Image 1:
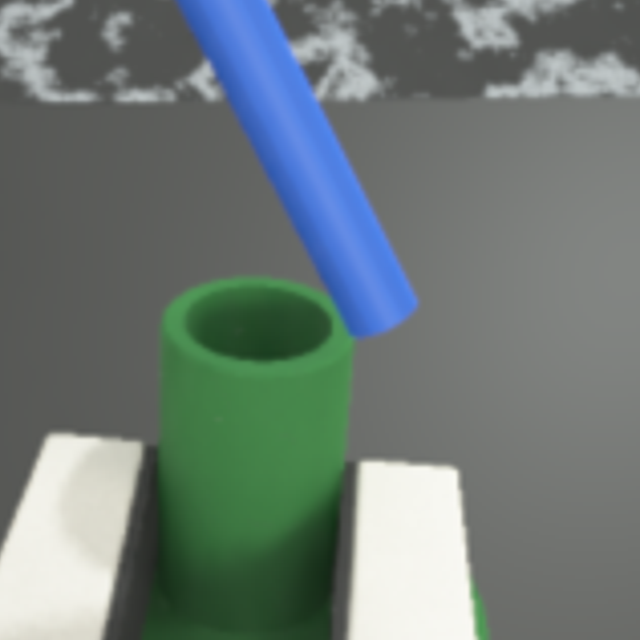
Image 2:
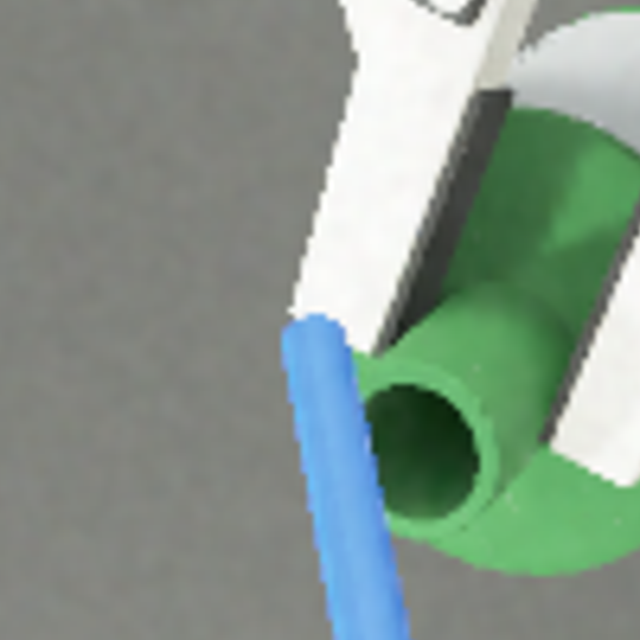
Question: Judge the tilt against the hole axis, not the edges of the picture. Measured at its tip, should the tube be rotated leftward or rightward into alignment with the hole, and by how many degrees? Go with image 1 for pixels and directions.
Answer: Leftward, 30°
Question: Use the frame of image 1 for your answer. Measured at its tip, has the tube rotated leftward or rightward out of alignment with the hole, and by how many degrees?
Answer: Rightward, 30°
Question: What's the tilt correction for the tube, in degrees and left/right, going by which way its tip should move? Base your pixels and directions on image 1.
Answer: 30° left
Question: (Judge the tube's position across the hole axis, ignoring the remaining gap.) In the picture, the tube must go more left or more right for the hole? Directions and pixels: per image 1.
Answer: More left
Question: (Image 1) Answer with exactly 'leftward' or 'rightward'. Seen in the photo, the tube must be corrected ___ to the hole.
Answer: leftward
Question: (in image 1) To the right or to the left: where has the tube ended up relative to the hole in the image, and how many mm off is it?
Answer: To the right, 11.5 mm
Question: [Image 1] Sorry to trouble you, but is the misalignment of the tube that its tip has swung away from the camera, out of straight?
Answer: No
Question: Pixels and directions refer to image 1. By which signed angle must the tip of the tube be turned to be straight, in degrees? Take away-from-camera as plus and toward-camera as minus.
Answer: +8°
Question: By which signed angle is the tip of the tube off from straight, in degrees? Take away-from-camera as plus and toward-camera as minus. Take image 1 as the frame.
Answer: -8°
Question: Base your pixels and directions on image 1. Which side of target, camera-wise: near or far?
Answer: Near.
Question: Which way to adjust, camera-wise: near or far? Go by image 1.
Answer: Far.
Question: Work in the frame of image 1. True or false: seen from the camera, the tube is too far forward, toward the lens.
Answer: True
